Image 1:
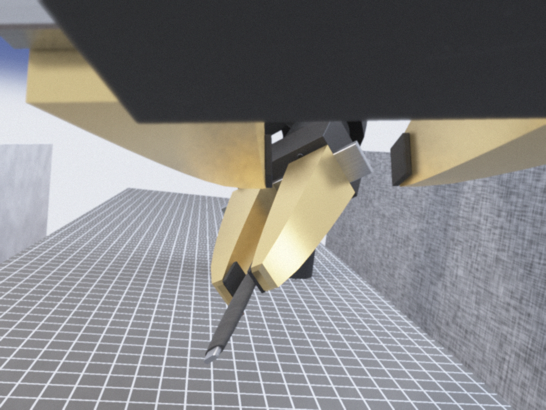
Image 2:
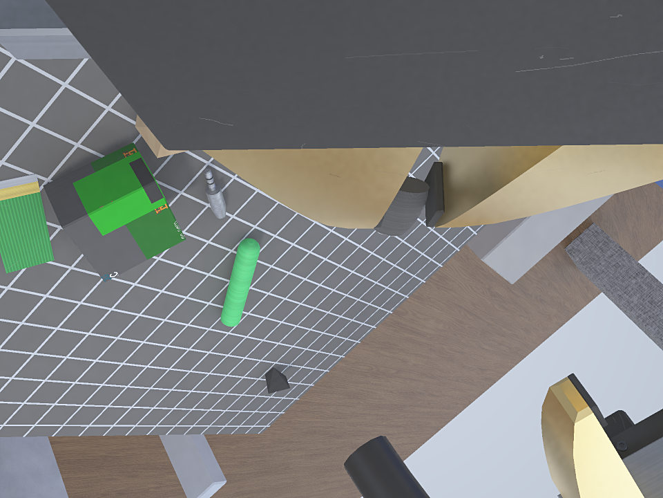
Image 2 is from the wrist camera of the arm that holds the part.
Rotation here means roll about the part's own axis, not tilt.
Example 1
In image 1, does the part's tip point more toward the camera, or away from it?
Toward
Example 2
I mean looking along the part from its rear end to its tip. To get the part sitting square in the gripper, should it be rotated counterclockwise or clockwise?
Counterclockwise
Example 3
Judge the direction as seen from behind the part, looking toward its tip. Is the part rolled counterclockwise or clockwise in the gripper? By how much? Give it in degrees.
11 degrees clockwise
